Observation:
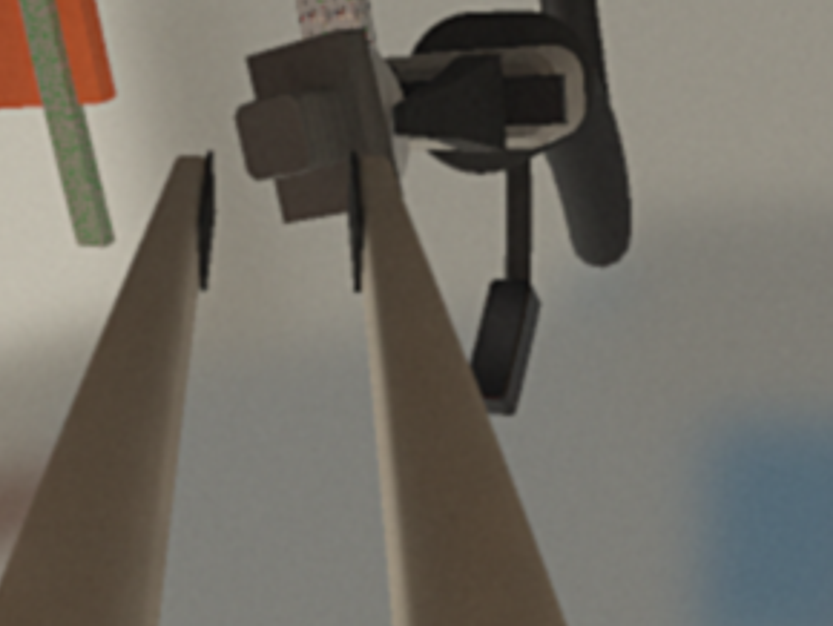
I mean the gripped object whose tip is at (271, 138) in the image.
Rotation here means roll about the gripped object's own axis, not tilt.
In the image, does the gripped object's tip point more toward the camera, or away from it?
toward
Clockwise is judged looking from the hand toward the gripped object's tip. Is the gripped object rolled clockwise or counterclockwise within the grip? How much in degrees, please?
clockwise, 10°
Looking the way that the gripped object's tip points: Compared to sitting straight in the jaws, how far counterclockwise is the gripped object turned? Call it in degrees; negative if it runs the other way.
-10
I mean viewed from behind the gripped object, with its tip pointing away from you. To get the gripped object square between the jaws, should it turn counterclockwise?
yes
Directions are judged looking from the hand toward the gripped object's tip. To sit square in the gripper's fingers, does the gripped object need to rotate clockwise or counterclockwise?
counterclockwise
